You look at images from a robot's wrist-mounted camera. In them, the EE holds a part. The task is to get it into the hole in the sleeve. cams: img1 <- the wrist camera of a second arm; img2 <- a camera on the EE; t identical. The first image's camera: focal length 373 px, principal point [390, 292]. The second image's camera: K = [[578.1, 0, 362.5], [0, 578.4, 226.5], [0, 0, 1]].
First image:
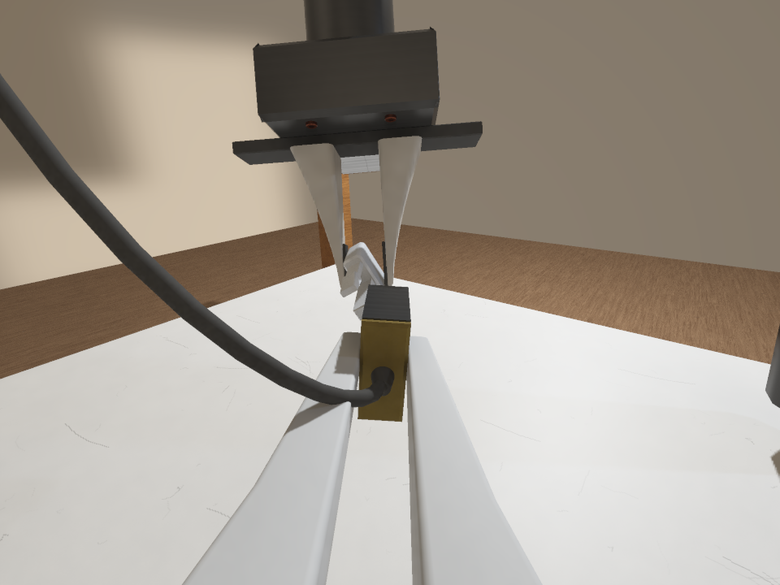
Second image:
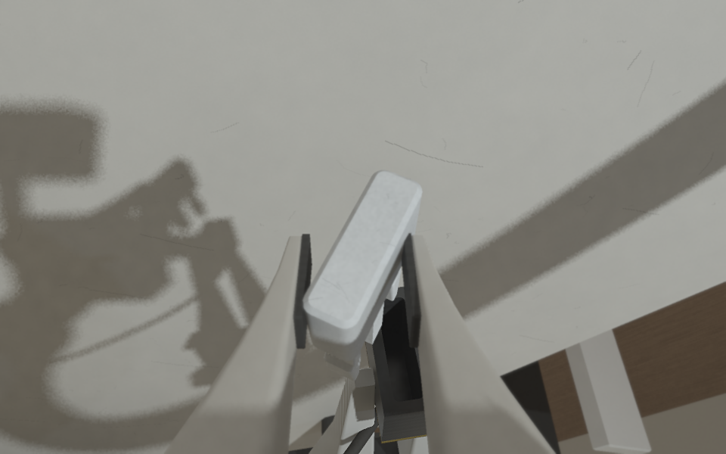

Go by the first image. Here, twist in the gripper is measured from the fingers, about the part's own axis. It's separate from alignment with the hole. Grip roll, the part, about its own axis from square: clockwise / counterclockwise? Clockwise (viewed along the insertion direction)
Clockwise

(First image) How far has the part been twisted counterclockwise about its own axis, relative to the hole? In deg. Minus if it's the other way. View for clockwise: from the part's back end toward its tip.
-34

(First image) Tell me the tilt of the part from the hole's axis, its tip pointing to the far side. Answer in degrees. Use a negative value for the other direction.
4

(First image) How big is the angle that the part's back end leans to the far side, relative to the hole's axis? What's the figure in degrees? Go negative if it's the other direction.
-4
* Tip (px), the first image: [363, 312]
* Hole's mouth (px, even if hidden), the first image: [385, 329]
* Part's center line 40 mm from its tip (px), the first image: [370, 274]
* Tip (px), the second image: [363, 329]
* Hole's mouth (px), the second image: [399, 346]
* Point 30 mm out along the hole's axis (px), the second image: [406, 296]
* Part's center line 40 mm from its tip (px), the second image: [365, 255]
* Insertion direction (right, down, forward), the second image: [0.00, 0.54, 0.84]
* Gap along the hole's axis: 14 mm
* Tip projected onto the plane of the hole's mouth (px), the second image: [363, 350]
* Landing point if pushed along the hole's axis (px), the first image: [360, 328]
